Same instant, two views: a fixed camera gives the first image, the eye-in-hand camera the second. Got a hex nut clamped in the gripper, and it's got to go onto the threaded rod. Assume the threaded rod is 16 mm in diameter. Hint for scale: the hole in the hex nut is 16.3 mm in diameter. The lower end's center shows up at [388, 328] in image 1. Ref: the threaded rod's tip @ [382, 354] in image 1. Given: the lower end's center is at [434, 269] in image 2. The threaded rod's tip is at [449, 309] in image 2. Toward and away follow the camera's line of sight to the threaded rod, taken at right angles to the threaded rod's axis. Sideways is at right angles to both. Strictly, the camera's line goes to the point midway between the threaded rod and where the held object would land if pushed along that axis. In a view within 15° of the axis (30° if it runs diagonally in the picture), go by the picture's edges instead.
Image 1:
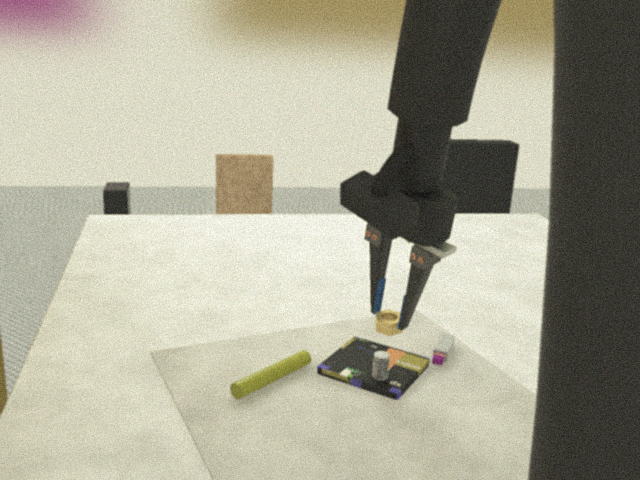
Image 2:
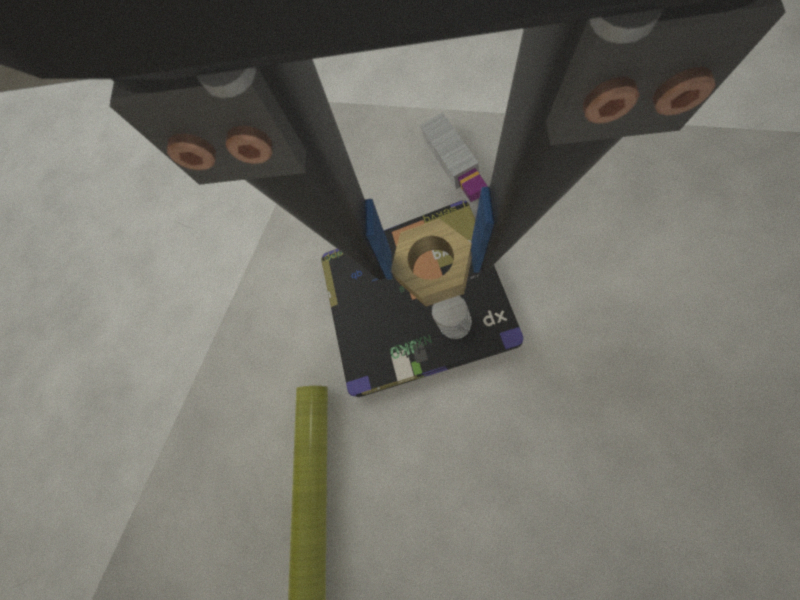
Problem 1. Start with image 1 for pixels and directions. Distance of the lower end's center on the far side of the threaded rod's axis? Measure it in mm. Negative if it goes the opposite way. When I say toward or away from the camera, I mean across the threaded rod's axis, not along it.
8.1
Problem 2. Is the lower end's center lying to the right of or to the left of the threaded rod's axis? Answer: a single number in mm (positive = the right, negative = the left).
3.8
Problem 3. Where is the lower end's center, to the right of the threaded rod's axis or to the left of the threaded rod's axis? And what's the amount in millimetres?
3.8 mm right
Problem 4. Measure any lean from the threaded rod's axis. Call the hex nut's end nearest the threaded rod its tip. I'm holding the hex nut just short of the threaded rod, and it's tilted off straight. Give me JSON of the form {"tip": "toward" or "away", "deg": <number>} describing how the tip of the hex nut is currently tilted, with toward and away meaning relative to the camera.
{"tip": "away", "deg": 5.7}
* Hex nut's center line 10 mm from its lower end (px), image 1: [389, 319]
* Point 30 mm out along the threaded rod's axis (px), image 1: [384, 326]
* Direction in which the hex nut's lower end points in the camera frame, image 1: [-0.04, 0.91, 0.41]
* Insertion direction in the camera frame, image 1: [-0.05, 0.95, 0.31]
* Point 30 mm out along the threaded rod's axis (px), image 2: [437, 285]
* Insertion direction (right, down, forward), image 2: [0.26, 0.32, 0.91]
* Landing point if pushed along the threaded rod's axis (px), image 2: [444, 291]
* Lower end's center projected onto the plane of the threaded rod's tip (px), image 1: [386, 351]
